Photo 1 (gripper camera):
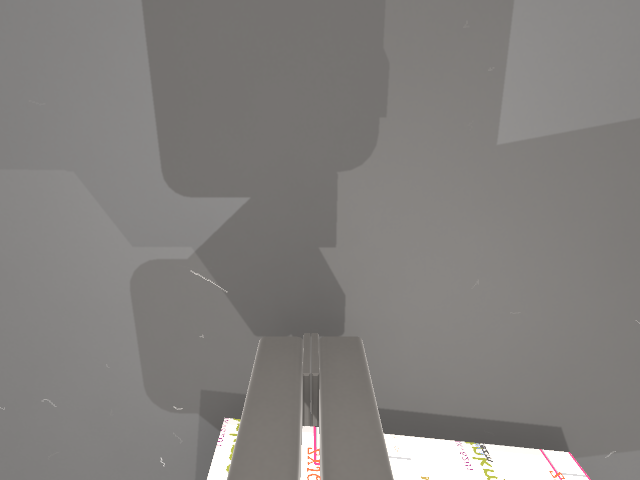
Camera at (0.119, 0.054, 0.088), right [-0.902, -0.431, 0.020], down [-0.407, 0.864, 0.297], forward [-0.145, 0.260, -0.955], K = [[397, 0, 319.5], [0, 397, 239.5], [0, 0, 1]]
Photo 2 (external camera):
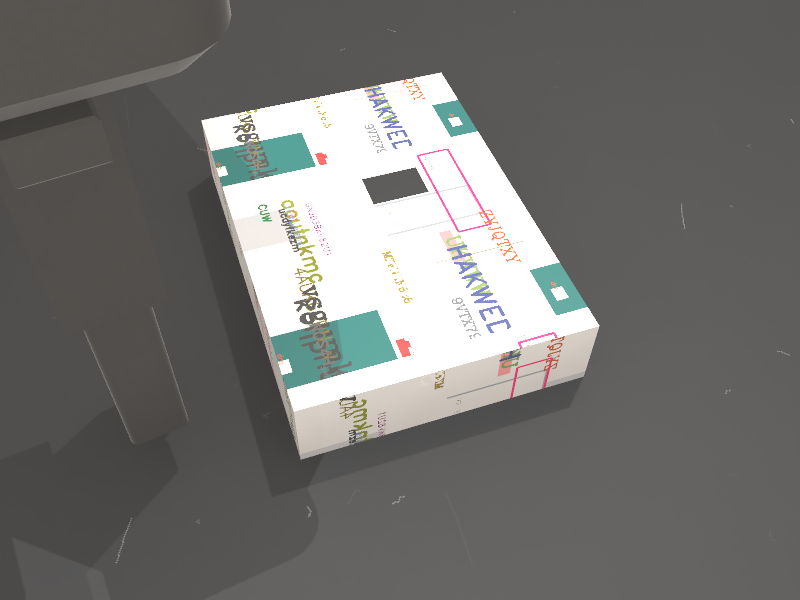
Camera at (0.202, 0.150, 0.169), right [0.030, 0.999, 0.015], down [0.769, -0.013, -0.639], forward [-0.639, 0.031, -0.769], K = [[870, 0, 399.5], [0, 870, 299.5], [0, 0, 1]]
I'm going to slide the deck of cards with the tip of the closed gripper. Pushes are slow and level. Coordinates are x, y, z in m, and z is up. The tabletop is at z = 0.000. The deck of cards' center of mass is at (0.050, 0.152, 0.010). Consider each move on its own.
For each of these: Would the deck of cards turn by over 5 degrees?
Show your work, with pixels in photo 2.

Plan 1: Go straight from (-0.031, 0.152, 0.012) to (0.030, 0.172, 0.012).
Center of mass: (380, 240)
Path: (378, 44) to (455, 178)
Looking along the push, its line passes 0.025 m left of the center of mass.
Pushing on the left turns it clockwise.
Answer: Yes.

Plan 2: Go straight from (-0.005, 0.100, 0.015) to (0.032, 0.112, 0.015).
Center of mass: (380, 240)
Path: (196, 88) to (224, 176)
Looking along the push, its line passes 0.033 m right of the center of mass.
Pushing on the right turns it counterclockwise.
Answer: Yes.
